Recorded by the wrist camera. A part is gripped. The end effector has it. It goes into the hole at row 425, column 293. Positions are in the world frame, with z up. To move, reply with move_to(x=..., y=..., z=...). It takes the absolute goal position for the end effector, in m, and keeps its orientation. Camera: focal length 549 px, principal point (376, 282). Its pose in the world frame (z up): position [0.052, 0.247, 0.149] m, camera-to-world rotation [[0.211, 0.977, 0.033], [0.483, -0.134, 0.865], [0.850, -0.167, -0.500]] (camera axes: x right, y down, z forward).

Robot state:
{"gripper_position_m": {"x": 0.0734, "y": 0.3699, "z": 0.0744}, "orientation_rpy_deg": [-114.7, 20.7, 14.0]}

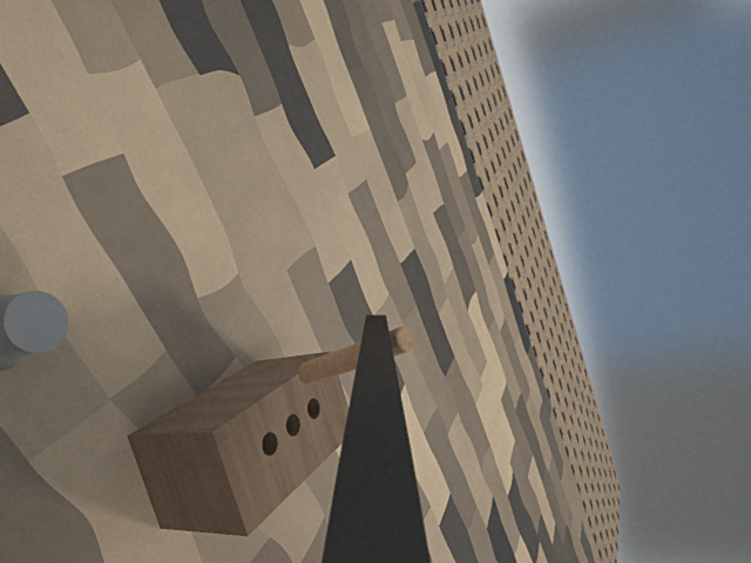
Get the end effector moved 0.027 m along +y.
move_to(x=0.0734, y=0.3969, z=0.0744)
